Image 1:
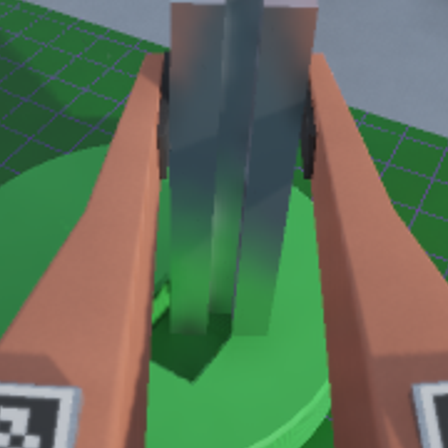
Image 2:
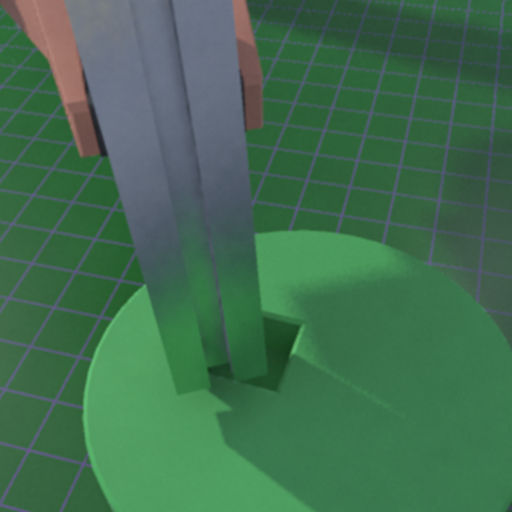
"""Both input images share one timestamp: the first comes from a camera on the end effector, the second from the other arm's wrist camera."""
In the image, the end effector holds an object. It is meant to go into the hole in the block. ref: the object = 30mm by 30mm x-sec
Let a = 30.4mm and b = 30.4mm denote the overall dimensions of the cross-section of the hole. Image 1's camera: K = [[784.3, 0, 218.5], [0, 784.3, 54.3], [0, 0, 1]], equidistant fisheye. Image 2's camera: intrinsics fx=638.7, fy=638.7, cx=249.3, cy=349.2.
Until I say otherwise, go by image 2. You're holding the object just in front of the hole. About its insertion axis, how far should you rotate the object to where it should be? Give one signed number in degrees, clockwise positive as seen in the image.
+32.4°
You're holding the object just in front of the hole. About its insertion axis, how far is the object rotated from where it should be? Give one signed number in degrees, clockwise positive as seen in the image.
-32.4°
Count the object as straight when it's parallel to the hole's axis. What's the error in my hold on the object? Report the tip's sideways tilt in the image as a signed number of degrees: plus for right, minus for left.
2.7°
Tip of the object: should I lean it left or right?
Left.
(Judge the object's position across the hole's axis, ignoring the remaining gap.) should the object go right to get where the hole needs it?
yes
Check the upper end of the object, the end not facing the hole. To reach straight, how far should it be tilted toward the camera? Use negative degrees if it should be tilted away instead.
2.8°
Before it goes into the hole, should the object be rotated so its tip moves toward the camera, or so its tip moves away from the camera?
It should be rotated so its tip moves away from the camera.
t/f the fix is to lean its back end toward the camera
true
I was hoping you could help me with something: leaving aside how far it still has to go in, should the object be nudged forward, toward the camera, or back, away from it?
back
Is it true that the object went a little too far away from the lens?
No
